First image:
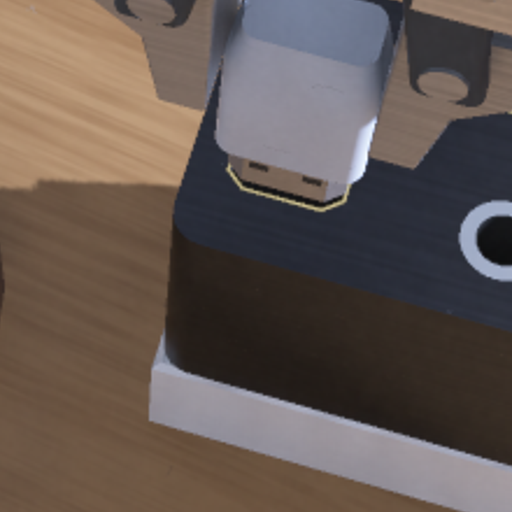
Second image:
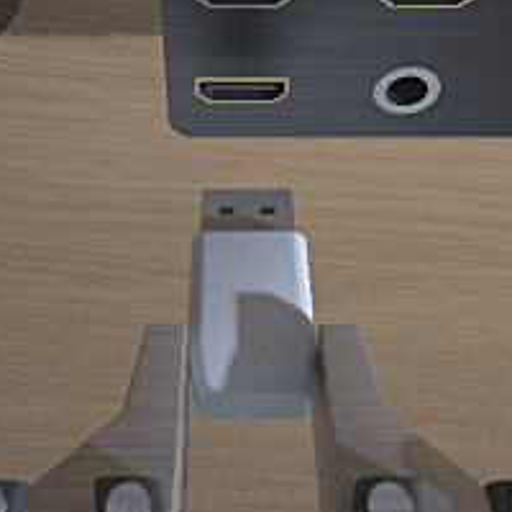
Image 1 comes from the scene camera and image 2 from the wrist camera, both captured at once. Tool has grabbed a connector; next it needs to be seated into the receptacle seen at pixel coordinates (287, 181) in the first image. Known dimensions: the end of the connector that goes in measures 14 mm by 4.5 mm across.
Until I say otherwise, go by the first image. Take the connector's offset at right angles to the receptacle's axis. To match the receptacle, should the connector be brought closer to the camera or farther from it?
Farther
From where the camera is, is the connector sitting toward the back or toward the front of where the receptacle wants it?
front
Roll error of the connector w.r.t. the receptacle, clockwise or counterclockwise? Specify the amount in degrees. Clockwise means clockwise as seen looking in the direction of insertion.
0°
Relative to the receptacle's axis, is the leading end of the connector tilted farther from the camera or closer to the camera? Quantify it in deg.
0°
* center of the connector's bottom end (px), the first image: (287, 175)
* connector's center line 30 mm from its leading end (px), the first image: (313, 34)
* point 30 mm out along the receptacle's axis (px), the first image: (311, 53)
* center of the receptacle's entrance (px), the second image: (241, 91)
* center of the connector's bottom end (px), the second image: (246, 197)
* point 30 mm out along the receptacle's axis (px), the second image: (245, 246)
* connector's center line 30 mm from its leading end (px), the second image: (251, 388)
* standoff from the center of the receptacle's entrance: 16 mm
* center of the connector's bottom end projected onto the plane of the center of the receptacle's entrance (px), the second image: (244, 122)
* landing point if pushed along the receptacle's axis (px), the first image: (275, 235)
